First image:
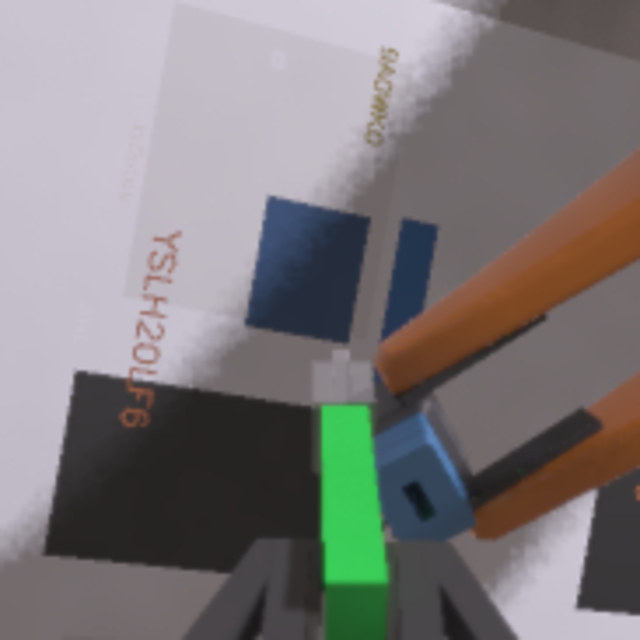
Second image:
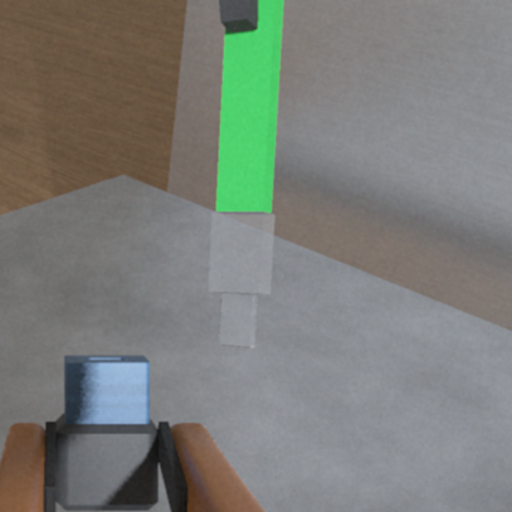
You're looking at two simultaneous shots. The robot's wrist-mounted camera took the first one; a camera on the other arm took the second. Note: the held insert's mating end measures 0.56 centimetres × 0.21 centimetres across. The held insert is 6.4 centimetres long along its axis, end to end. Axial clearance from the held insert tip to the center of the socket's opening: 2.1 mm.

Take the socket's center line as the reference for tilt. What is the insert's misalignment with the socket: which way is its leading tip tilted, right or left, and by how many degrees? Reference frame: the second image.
Left, 3 degrees

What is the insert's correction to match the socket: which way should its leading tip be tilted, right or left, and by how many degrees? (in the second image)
Right, 3 degrees

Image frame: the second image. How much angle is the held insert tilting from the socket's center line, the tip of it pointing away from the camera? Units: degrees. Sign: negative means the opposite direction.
-1

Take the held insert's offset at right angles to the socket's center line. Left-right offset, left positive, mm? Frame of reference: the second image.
-21.5 mm

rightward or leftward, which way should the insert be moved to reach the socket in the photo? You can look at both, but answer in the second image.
leftward

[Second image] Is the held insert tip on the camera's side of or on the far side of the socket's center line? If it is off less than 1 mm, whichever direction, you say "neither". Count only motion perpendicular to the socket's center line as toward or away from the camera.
far side

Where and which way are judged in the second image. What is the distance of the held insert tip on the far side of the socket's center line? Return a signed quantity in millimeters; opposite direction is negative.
3.0

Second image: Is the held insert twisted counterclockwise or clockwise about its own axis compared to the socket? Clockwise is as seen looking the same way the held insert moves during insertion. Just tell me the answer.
clockwise

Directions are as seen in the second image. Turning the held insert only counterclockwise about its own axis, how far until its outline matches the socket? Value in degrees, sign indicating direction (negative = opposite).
29
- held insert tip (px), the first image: [340, 371]
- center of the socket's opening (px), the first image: [419, 501]
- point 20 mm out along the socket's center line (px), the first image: [437, 577]
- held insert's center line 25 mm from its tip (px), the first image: [344, 448]
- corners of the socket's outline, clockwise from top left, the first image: [400, 487], [417, 479], [437, 514], [421, 523]
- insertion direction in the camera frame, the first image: [-0.06, -0.36, 0.93]
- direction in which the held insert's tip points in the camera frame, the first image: [-0.02, -0.33, 0.94]
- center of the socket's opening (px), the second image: [105, 359]
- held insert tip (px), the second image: [236, 346]
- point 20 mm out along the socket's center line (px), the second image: [106, 237]
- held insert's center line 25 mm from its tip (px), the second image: [244, 195]
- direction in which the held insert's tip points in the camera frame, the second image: [-0.05, 1.00, 0.04]
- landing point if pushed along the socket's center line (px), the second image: [236, 358]
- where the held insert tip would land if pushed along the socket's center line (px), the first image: [339, 365]

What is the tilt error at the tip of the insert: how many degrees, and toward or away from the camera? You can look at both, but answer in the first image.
2° away from the camera
